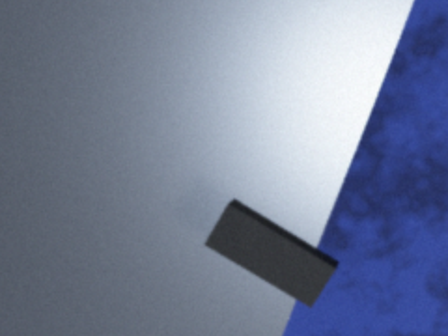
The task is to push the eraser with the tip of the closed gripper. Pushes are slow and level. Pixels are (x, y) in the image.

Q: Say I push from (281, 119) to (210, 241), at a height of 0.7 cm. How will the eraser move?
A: It slides, and turns counterclockwise by about 35° (seen from above).
